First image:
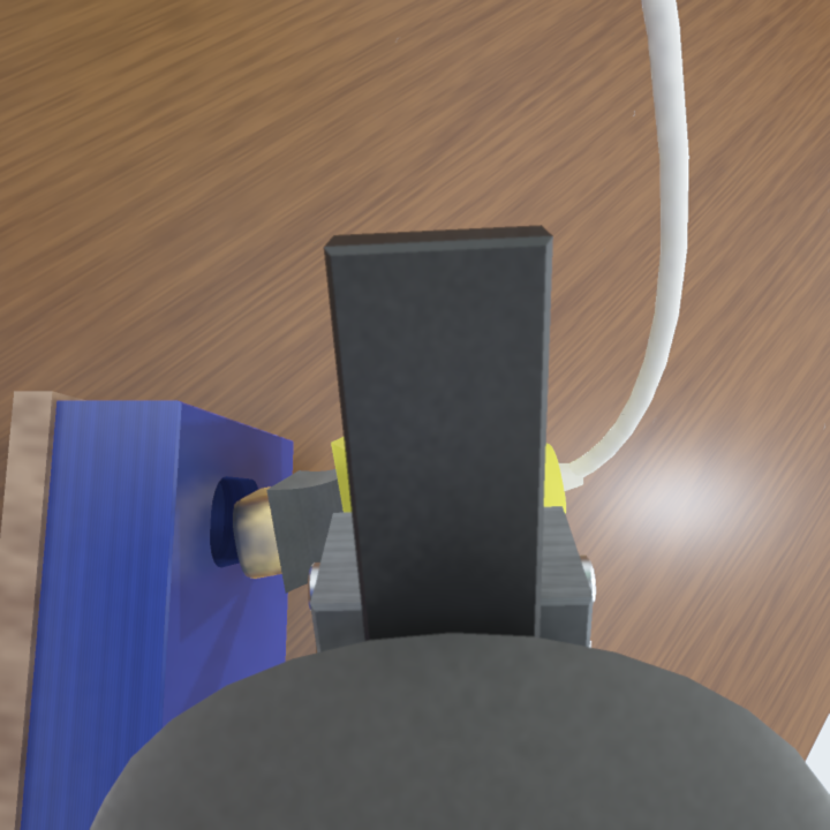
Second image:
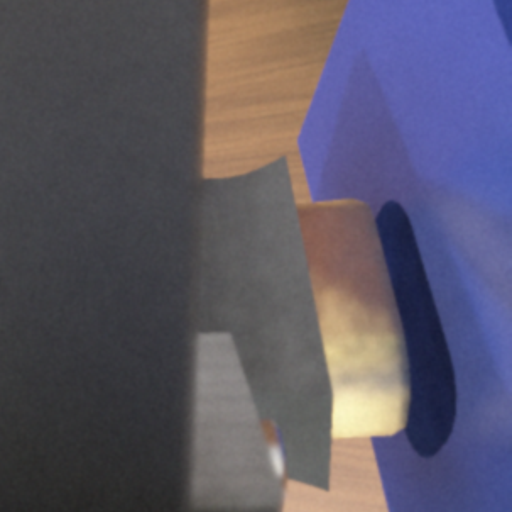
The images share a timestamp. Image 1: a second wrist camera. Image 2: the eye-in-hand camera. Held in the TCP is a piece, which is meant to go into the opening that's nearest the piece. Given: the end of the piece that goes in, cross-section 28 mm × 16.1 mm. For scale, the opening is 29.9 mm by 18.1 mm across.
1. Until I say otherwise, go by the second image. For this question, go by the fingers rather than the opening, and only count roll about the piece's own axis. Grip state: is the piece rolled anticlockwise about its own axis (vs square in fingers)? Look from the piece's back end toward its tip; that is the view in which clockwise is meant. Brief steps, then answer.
Across its tip, its midline runs from [361, 224] to [408, 411]
Square in the fingers, that would run from [361, 256] to [409, 376]
So it's rolled about 23° clockwise
So: No

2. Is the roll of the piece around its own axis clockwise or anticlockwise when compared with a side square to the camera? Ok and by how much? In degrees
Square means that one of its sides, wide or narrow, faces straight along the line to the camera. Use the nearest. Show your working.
Across its tip, its midline runs from [361, 224] to [408, 411]
Square to the camera, that would run from [368, 197] to [398, 428]
So it's rolled about 36° anticlockwise
So: 36° anticlockwise

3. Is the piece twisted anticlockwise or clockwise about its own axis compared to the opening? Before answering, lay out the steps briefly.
Across its tip, its midline runs from [361, 224] to [408, 411]
Matched to the opening, that would run from [362, 214] to [406, 420]
So it's rolled about 9° anticlockwise
So: Anticlockwise

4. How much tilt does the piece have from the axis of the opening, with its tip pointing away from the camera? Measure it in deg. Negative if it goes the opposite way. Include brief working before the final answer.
If it were straight, the piece would be seen about 70° from end-on
It's seen about 81° from end-on
Its back end leans 81 - 70 = 11° further from the camera, so its tip points nearer to the camera
So: -11

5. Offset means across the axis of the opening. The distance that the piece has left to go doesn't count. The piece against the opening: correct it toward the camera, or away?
away

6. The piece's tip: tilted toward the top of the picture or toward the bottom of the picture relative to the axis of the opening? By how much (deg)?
2° up

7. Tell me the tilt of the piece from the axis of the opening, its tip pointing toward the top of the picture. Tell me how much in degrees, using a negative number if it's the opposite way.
2

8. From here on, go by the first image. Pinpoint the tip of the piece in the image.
[253, 531]

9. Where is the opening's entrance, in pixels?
[237, 520]

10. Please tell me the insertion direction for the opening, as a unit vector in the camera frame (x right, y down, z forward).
[-1.00, 0.00, 0.08]

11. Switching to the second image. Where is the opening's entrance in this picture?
[406, 325]

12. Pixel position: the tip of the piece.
[383, 311]

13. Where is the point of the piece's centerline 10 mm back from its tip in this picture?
[294, 318]

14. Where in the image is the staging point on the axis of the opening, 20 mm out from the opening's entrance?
[236, 332]

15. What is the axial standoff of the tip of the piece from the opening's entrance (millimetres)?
3.2

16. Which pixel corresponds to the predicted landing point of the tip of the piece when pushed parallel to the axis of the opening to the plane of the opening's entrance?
[410, 310]

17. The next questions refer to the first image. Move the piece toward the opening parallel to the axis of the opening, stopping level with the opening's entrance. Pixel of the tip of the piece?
[238, 531]

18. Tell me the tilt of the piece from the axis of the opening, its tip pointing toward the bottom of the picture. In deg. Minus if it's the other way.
11
